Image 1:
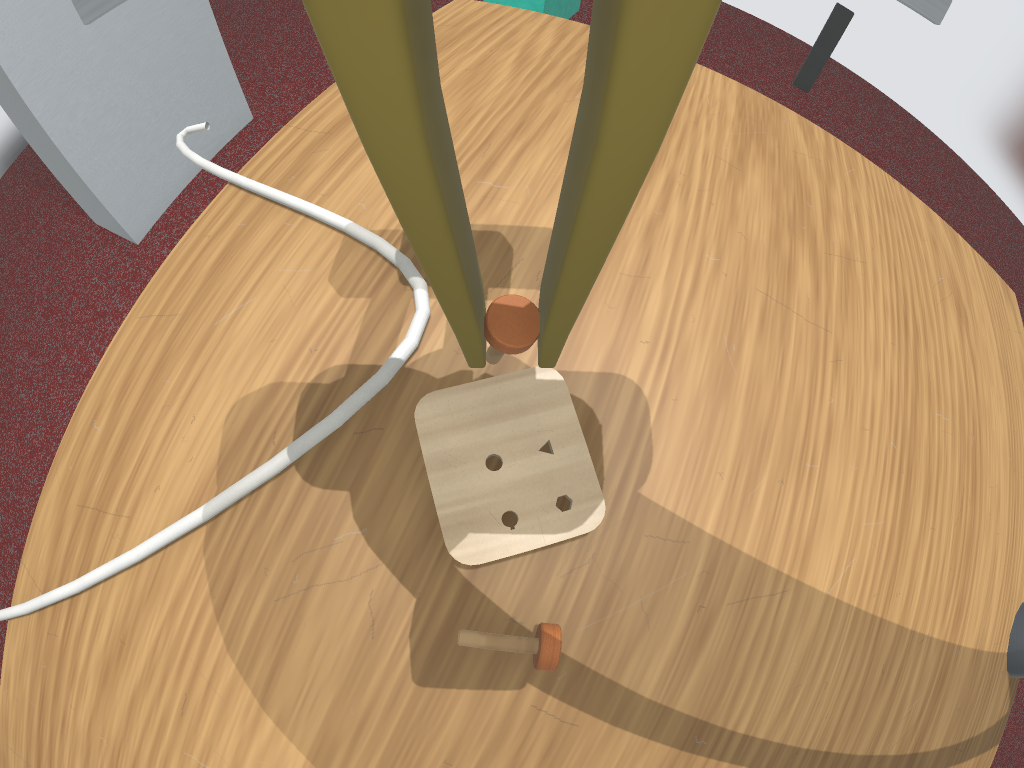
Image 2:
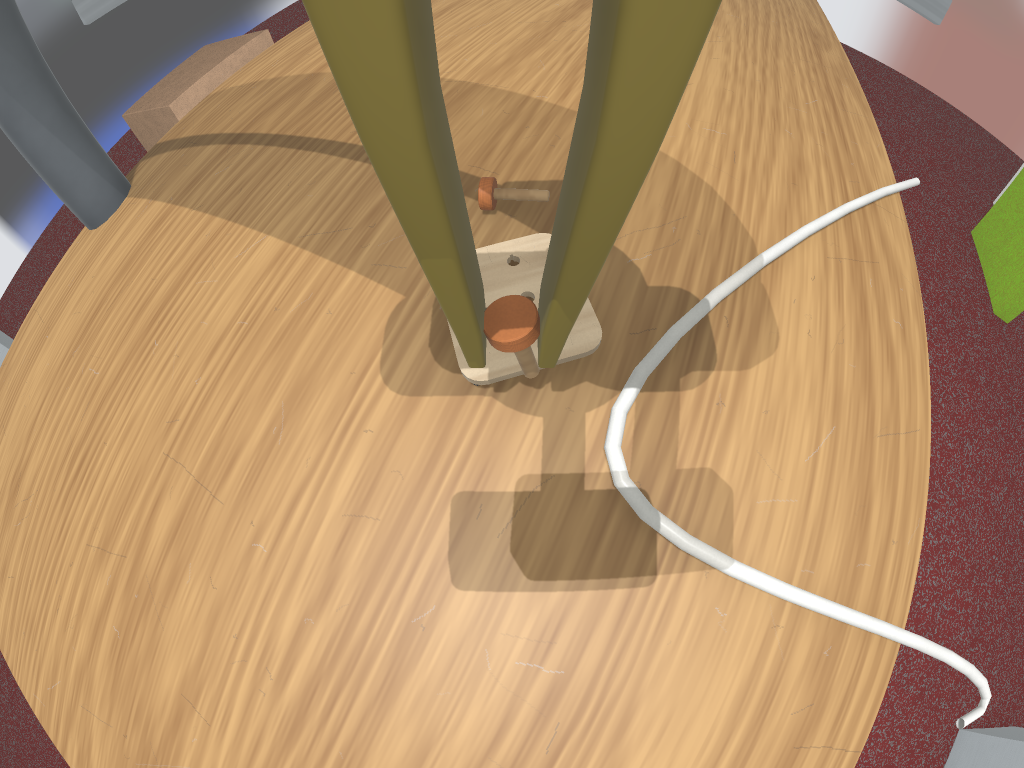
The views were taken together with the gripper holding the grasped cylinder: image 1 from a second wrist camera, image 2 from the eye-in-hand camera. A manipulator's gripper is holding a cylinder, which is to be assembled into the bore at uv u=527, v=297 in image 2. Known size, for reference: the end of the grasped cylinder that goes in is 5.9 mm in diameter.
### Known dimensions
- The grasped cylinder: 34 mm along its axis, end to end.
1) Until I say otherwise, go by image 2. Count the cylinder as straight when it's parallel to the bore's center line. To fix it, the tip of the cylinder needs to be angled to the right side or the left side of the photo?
It needs to be angled to the left side.
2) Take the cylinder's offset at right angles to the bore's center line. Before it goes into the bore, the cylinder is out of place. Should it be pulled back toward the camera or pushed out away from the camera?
Pushed out
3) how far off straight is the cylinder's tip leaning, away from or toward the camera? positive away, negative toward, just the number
-5°
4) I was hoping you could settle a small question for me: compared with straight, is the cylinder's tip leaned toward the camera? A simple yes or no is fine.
Yes
